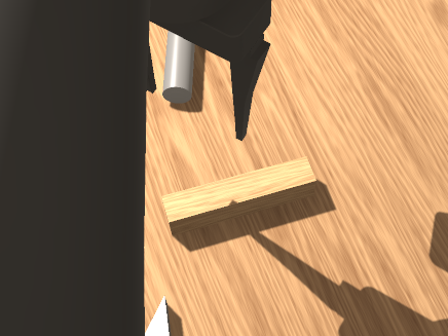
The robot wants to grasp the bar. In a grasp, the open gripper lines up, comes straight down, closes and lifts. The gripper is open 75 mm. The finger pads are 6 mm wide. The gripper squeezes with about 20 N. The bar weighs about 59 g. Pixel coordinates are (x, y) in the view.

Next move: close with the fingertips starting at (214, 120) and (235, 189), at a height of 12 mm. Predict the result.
A finger hits the bar on the way in.
